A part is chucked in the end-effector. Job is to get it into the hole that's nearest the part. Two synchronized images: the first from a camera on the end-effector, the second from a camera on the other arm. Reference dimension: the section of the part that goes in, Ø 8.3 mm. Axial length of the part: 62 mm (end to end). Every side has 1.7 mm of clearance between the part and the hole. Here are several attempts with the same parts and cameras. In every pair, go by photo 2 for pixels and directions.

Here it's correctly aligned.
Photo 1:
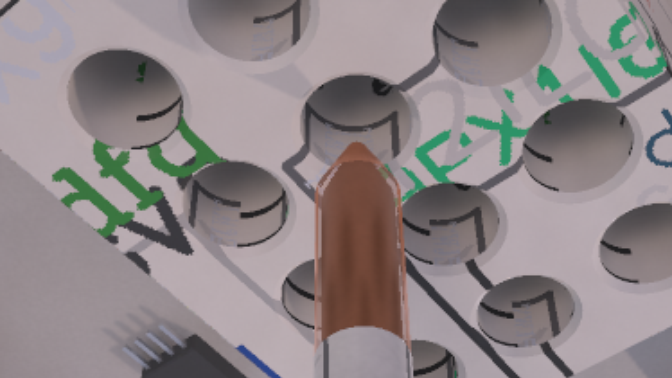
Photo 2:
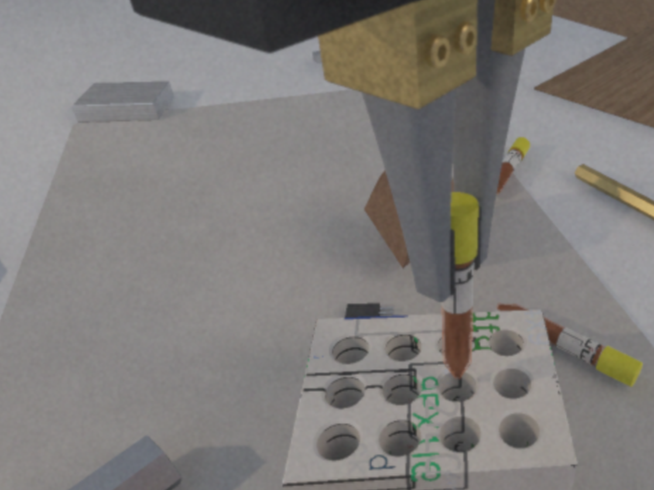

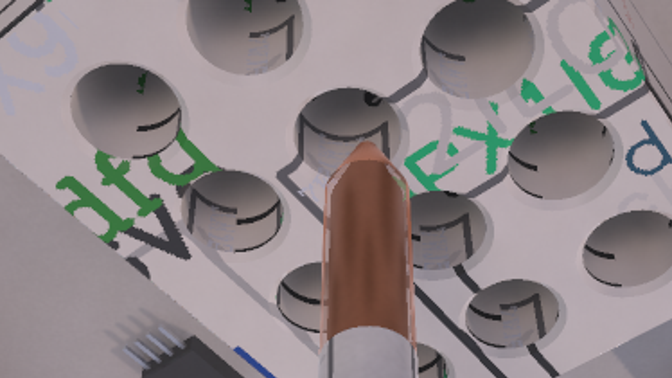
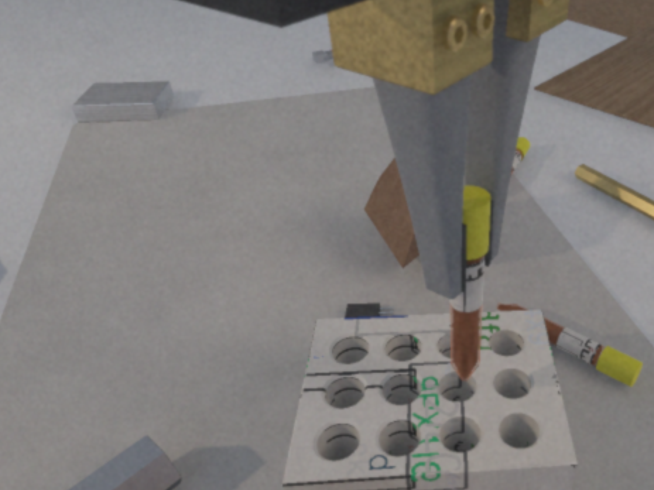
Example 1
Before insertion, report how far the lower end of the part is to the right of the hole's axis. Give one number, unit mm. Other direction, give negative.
+2.1
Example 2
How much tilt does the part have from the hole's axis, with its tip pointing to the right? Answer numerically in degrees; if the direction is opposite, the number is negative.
-1
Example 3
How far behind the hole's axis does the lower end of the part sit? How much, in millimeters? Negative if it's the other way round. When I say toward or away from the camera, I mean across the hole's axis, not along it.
-3.8

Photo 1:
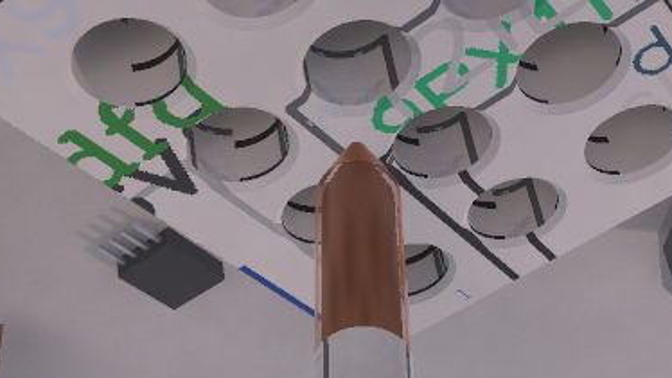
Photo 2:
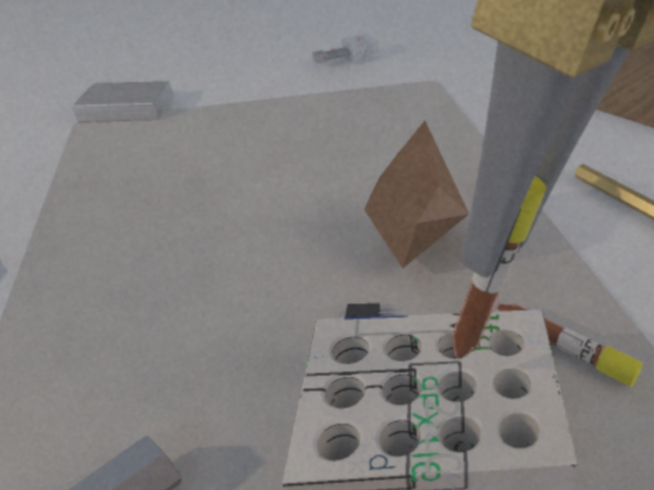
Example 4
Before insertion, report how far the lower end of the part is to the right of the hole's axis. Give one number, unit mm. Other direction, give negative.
+0.5
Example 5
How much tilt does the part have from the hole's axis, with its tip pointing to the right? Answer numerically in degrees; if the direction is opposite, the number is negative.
-14
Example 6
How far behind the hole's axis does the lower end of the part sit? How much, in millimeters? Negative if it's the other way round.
+1.9

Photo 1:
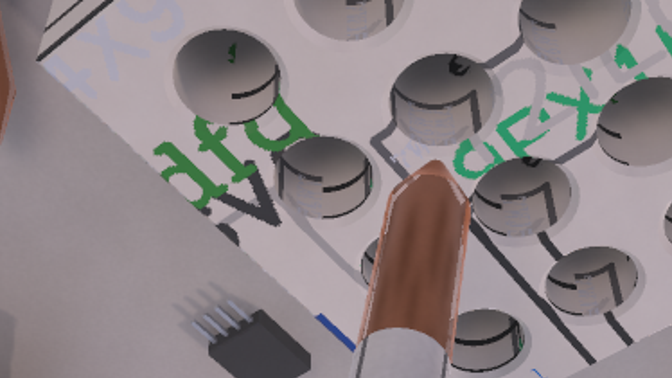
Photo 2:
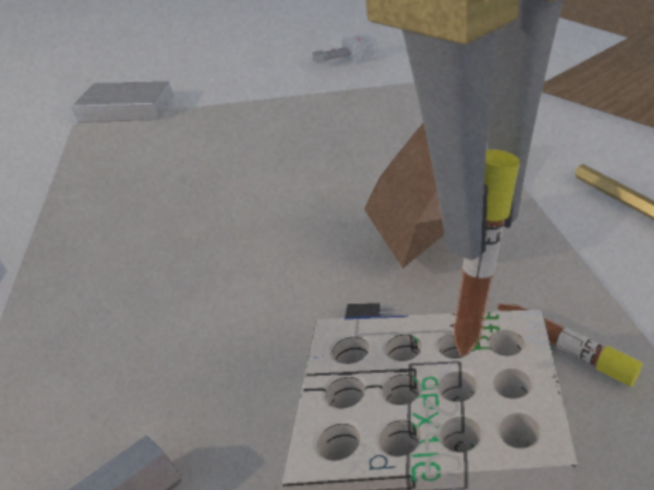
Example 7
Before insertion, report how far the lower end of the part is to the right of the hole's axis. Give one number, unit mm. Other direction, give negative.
+1.7
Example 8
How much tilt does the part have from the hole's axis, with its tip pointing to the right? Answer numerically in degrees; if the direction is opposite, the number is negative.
-8
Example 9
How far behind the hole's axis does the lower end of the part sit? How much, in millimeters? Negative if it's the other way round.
+0.7

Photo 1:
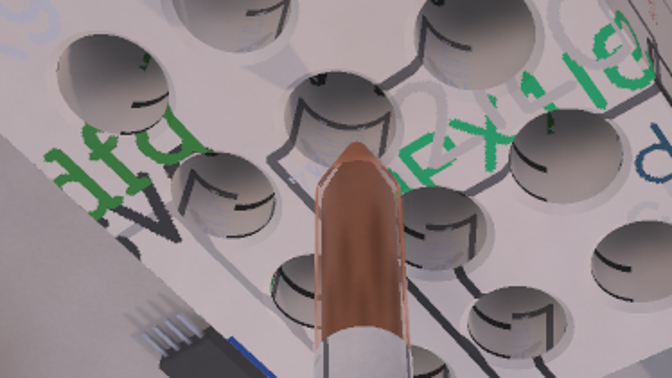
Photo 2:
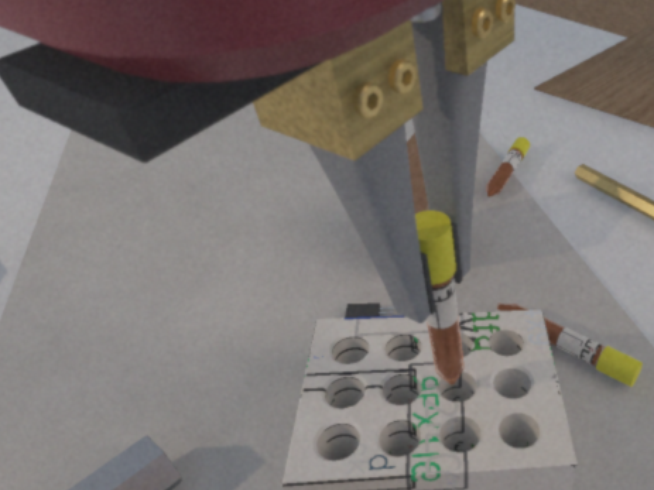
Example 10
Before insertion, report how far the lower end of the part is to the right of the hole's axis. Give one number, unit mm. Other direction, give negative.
-1.7
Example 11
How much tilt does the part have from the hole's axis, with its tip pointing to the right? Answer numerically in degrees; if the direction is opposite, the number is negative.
+4
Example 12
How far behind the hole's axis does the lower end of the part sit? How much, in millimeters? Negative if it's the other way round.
-1.4

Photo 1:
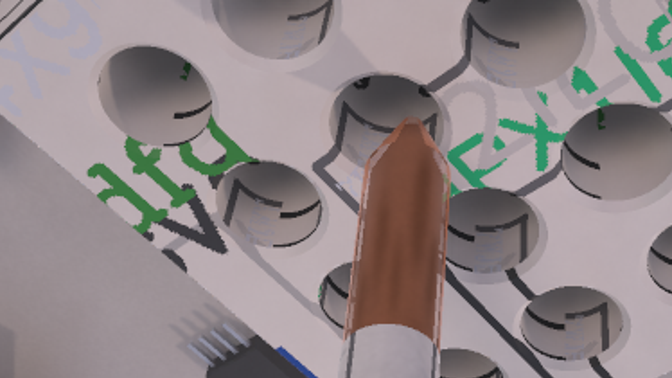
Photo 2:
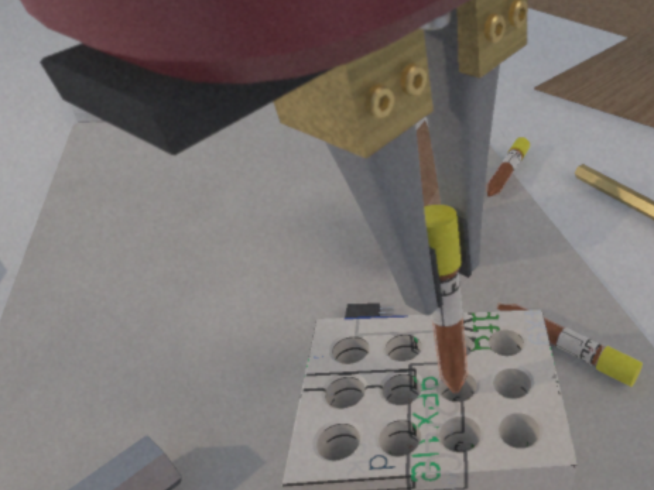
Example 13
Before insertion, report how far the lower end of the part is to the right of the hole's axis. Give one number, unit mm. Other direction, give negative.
-0.5
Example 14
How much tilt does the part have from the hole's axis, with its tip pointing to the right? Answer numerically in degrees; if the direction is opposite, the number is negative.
+4
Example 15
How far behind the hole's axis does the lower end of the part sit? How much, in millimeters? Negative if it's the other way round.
-3.0
